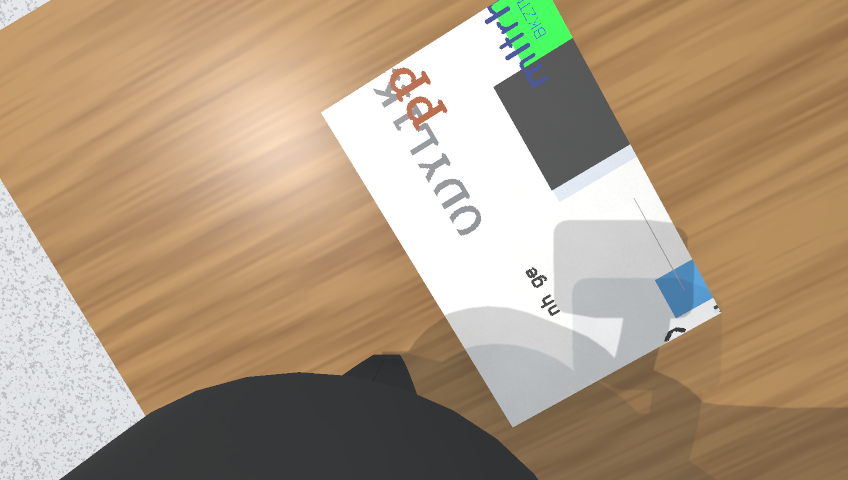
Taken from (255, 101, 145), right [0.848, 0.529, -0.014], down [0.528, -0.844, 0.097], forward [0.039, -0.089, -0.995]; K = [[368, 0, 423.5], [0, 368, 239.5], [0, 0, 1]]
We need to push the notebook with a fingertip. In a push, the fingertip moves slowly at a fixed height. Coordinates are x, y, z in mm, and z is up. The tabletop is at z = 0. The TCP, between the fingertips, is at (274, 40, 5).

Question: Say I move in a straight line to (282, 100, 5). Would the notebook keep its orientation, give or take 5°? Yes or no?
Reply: Yes

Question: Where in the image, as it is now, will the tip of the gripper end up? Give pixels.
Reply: (487, 244)
